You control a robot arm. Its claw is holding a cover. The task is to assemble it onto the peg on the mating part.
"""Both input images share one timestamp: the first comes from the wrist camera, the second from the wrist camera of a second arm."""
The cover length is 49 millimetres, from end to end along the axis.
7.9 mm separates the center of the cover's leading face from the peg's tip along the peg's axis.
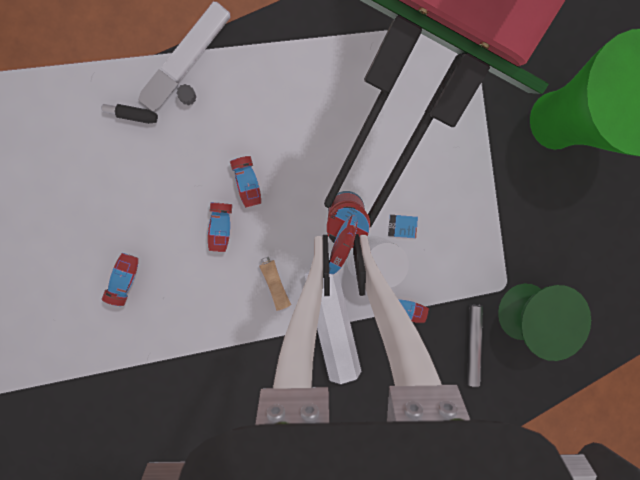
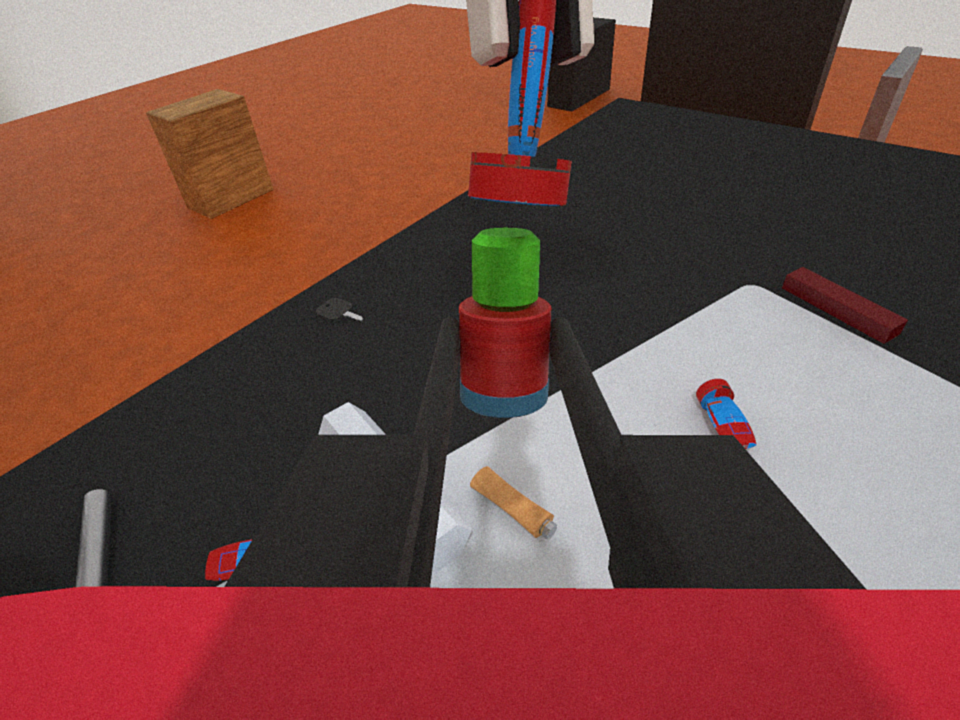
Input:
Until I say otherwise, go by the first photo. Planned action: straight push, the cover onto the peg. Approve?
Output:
No. Tilt the cover's tail end 7° right, pivoting on its leading end. Shift the cover 1.0 mm left and 5.6 mm farther from the camera. Then push it straight on.
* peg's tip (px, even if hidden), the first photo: (347, 228)
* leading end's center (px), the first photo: (349, 222)
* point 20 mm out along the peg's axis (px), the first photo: (348, 240)
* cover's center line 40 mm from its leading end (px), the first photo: (341, 251)
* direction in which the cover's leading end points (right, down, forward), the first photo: [0.15, -0.35, 0.92]
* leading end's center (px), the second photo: (516, 201)
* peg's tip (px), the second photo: (506, 232)
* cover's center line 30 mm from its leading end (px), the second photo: (531, 51)
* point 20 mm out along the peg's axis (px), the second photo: (507, 142)
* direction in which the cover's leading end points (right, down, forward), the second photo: [-0.08, 0.95, 0.31]
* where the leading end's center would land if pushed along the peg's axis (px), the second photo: (516, 236)
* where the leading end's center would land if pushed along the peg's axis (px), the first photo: (348, 218)
